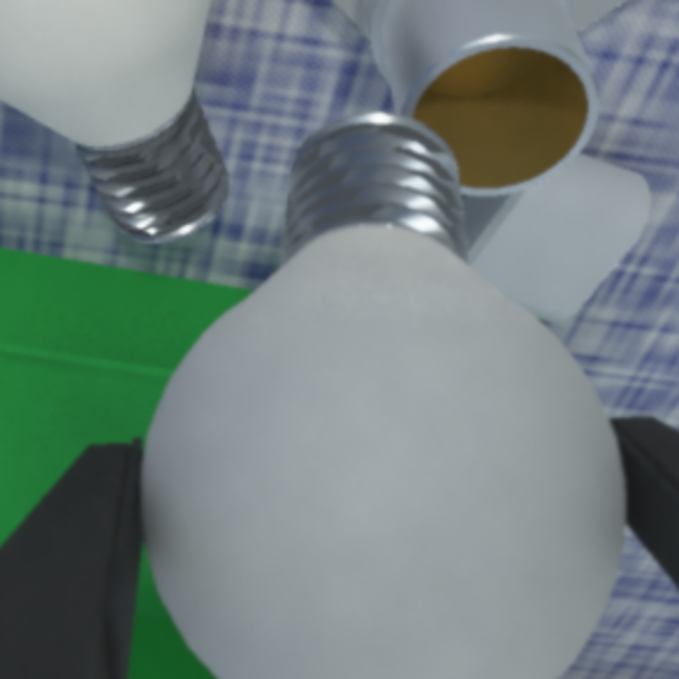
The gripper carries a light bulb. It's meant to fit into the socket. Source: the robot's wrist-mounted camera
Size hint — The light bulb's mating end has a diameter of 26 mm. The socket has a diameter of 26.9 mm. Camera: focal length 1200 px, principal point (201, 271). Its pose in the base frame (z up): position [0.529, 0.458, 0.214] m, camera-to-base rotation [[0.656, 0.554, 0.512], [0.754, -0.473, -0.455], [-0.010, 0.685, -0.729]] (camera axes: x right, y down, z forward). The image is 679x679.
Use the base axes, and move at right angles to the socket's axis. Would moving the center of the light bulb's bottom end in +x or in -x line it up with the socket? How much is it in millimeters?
+x, 10.7 mm

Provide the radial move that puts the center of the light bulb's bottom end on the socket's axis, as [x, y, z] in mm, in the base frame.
[10.7, 17.2, 0.0]

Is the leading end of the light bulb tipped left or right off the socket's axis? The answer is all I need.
Right

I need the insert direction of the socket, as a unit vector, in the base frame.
[0.00, 0.00, -1.00]

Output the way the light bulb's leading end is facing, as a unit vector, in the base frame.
[0.06, 0.07, -1.00]

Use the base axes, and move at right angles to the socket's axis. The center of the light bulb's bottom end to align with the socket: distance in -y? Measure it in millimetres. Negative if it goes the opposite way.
-17.2

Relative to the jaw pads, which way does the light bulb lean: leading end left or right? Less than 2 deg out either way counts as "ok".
Right

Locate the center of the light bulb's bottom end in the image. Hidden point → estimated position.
(373, 177)

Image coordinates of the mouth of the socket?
(499, 121)

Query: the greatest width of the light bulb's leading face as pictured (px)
158 px

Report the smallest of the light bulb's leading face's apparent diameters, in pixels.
122 px

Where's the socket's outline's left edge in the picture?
(412, 141)

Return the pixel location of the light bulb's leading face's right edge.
(452, 163)

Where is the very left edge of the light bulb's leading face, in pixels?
(296, 190)

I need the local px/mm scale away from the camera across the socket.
5.1

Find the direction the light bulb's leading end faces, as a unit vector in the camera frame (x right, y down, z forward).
[0.10, -0.68, 0.72]

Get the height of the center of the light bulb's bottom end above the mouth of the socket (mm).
10.0 mm

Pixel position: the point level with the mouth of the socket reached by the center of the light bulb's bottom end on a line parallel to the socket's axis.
(367, 137)
